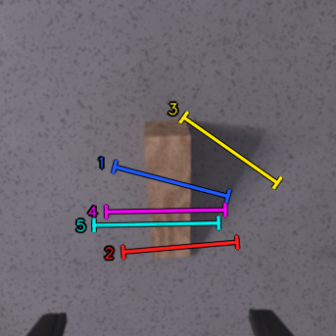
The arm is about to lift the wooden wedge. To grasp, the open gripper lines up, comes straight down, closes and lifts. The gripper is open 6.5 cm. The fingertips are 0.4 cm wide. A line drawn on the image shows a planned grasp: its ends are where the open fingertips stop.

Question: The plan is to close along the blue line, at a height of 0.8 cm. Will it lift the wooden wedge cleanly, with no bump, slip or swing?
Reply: Yes.
